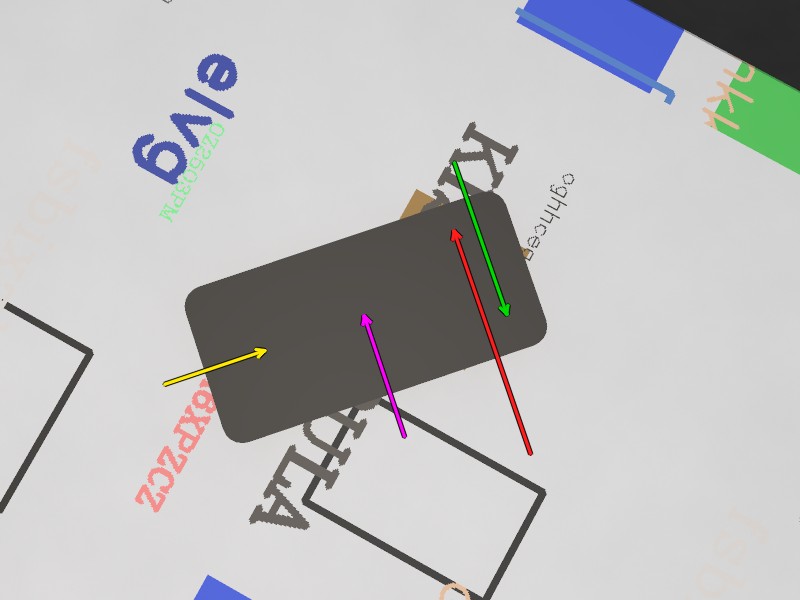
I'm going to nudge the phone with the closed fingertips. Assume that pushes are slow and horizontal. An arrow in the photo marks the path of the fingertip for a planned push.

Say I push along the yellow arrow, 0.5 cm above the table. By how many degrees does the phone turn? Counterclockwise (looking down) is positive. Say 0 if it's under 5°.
0
